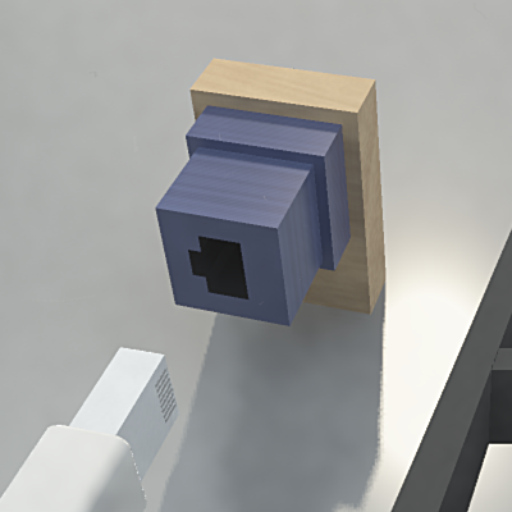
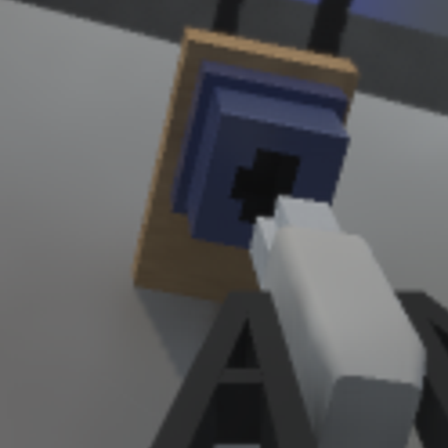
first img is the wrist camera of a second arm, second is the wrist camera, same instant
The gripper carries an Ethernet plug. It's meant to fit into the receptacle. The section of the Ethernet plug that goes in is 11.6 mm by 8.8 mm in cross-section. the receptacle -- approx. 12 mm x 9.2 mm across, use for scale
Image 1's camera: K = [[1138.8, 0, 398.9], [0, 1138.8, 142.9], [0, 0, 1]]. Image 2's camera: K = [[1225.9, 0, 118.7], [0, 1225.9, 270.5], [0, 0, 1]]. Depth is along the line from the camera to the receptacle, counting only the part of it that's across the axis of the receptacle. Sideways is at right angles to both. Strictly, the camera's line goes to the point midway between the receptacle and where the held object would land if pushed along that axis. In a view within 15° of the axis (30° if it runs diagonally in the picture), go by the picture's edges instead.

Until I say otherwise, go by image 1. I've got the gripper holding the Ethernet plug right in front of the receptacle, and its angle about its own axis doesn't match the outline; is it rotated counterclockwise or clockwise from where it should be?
It's rotated 2° counterclockwise from where it should be.
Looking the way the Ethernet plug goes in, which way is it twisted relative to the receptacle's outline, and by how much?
Counterclockwise, 2°
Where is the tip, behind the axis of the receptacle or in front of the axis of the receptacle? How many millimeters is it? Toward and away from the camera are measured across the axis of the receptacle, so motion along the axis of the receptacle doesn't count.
in front, 1.3 mm
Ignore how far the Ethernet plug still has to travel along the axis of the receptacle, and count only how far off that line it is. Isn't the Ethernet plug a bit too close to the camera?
Yes
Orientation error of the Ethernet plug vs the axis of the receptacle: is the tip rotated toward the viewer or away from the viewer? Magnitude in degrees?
away, 1 degree
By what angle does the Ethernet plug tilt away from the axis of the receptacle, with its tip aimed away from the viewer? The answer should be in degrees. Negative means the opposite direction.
+1
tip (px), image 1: (151, 379)
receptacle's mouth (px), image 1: (223, 268)
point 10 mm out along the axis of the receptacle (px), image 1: (197, 312)
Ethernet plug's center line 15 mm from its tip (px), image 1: (99, 464)
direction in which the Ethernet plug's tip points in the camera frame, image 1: [0.27, -0.57, 0.78]
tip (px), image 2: (293, 239)
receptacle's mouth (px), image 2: (269, 189)
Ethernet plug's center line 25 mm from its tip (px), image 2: (323, 315)
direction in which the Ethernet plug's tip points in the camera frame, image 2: [-0.01, -0.38, 0.93]
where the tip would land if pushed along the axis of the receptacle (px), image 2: (271, 179)
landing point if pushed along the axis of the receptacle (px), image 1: (222, 261)
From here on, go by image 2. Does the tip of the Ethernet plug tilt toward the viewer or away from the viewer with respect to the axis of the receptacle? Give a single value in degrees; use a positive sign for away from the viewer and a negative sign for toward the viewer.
+1
